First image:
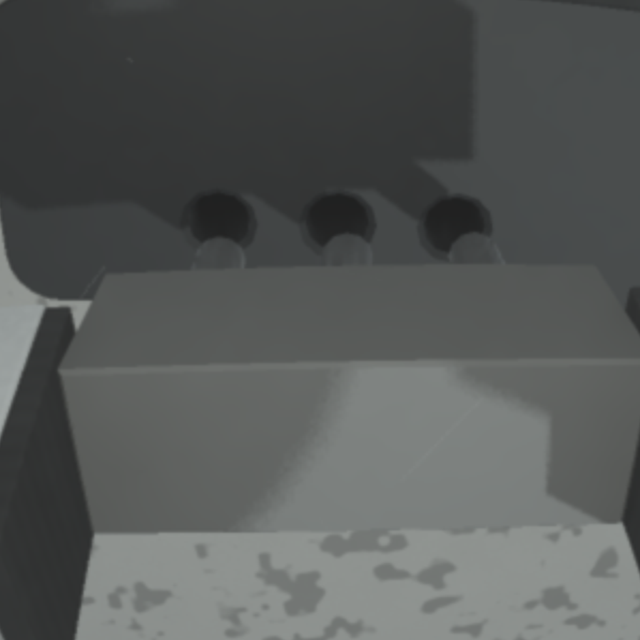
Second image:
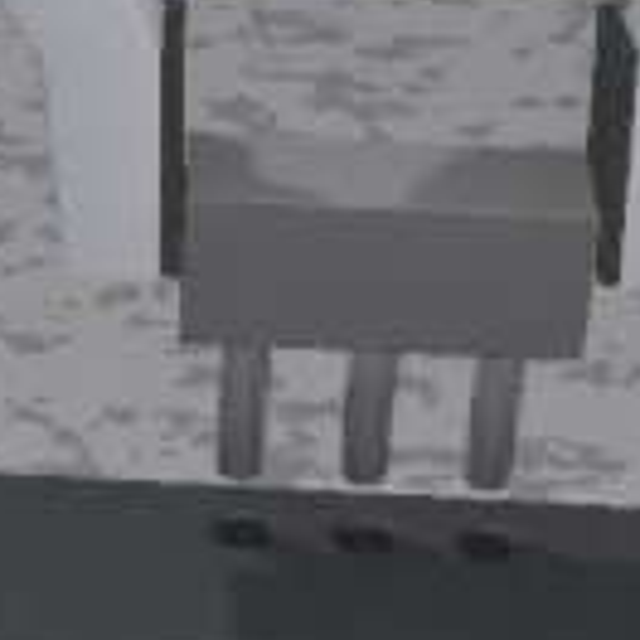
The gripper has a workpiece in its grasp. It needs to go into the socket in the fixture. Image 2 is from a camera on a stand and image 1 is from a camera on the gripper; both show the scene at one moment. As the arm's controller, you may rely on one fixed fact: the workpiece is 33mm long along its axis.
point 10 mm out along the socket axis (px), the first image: [341, 271]
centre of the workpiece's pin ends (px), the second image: [362, 472]
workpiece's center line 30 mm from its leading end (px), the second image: [388, 197]
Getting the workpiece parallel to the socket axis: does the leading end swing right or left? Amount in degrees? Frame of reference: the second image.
right, 1 deg
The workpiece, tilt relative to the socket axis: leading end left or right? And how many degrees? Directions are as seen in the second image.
left, 1 deg
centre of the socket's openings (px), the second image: [365, 535]
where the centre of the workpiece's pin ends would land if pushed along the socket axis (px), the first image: [344, 225]
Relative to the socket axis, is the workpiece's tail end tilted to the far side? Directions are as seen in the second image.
no
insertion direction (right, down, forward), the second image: [-0.04, 0.88, 0.48]
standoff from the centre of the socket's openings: 7 mm
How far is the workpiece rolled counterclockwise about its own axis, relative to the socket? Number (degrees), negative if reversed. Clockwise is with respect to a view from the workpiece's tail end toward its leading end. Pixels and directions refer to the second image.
3
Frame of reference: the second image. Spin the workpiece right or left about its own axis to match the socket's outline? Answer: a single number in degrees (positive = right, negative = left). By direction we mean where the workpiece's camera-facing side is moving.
-3
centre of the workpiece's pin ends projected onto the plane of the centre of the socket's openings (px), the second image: [358, 535]
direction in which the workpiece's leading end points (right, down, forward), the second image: [-0.06, 0.83, 0.55]
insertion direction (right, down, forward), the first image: [-0.01, -0.63, 0.78]
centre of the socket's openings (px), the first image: [337, 225]
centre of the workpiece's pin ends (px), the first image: [347, 256]
